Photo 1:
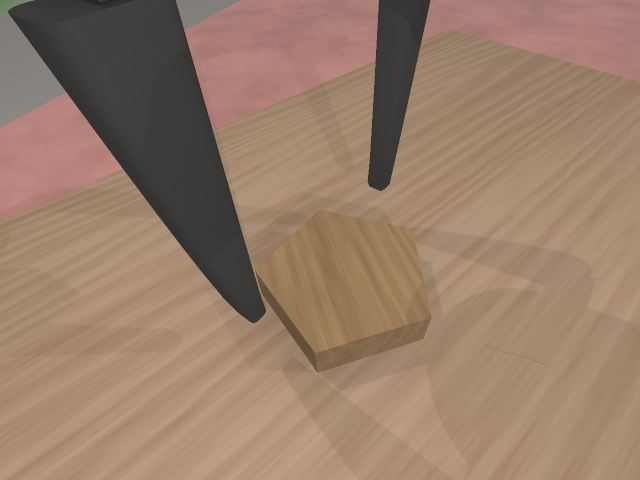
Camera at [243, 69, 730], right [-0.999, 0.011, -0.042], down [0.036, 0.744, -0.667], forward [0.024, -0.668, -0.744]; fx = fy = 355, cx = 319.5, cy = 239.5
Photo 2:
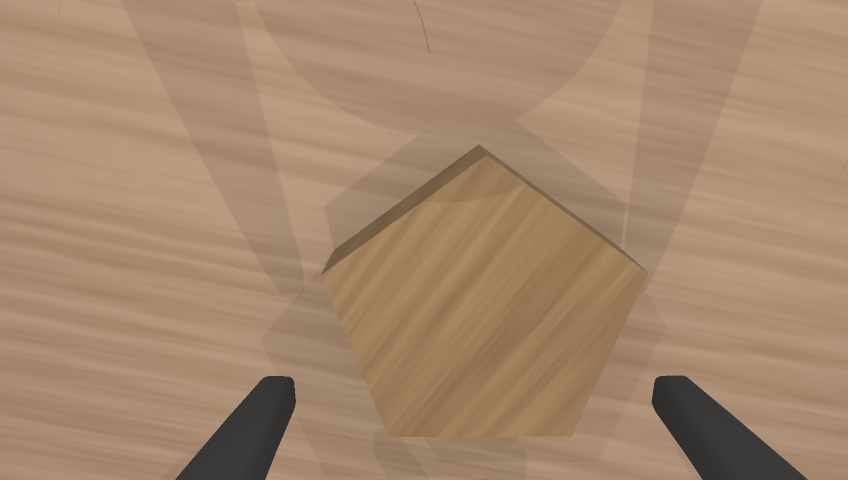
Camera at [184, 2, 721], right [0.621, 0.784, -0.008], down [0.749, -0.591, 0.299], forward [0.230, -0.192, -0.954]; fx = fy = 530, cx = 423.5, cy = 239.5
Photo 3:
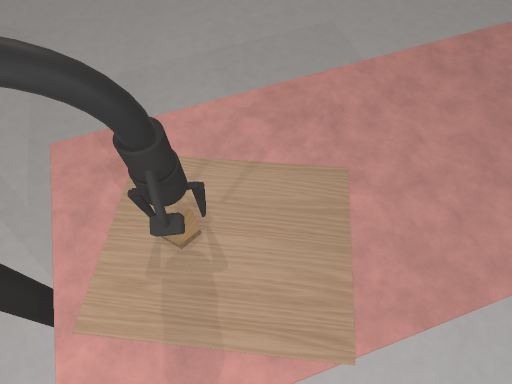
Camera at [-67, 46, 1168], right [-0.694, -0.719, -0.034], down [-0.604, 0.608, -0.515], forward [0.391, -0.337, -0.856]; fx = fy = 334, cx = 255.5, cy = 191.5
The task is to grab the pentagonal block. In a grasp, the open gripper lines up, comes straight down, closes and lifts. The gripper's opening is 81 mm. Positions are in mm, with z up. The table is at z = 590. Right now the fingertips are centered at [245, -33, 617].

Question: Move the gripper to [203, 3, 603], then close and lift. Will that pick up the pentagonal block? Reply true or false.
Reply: false
